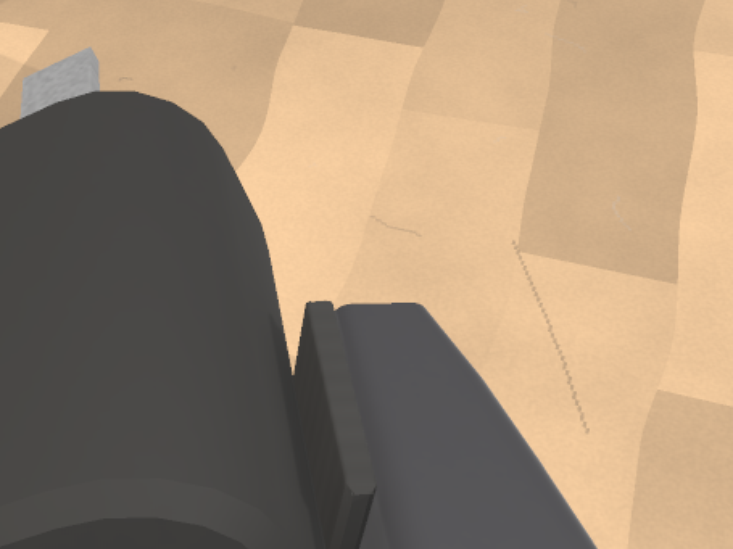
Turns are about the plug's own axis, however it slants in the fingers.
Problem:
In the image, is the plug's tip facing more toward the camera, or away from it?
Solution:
away
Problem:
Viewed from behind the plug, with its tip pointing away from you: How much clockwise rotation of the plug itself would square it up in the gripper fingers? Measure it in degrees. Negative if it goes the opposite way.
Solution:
26
